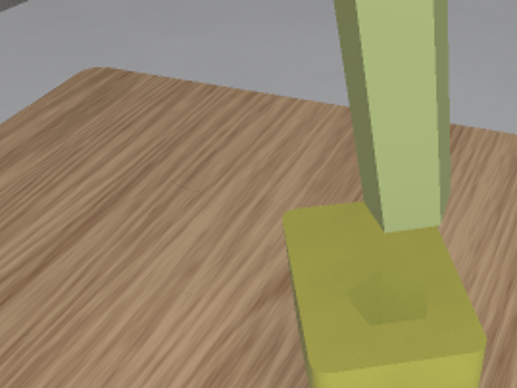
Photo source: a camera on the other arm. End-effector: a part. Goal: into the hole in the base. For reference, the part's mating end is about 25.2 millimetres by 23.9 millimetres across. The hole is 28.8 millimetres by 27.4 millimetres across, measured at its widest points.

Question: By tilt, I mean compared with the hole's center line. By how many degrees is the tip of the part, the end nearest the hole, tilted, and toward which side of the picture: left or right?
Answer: 6° to the right
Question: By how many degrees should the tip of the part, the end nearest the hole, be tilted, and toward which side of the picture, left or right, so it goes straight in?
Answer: 6° to the left
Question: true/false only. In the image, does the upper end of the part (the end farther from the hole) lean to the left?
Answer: true
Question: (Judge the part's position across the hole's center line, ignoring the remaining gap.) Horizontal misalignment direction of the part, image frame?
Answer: right
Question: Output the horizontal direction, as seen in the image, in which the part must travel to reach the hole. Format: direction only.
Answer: left
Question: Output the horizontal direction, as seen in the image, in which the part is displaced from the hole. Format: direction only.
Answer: right
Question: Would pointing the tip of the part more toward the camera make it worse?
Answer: No
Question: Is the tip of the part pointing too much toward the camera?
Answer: No
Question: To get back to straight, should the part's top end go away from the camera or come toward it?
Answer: Away
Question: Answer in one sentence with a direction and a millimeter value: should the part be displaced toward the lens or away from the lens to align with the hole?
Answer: It should be displaced 2.0 mm toward the lens.
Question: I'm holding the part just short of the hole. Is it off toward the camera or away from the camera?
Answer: It's off away from the camera.
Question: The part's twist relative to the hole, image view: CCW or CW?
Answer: CW
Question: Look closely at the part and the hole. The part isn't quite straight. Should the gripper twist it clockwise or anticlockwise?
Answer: anticlockwise
